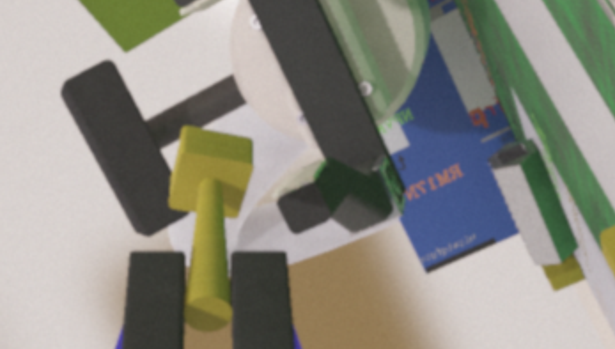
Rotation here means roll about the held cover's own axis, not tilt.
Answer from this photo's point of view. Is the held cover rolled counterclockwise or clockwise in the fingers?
clockwise
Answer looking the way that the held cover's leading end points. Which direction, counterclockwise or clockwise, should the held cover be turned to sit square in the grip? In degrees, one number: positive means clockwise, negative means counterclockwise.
-12.1
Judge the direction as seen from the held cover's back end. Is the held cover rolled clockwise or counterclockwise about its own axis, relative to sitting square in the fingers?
clockwise
